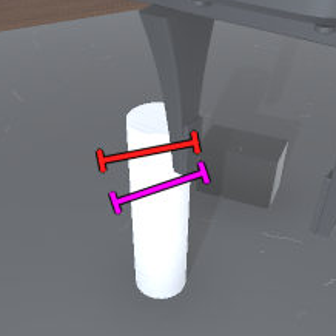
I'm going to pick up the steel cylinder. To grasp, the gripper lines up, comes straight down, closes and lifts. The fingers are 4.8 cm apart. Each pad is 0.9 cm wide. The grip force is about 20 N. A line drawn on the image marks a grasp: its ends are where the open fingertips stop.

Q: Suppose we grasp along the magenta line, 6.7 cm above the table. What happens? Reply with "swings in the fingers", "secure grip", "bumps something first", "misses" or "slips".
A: secure grip
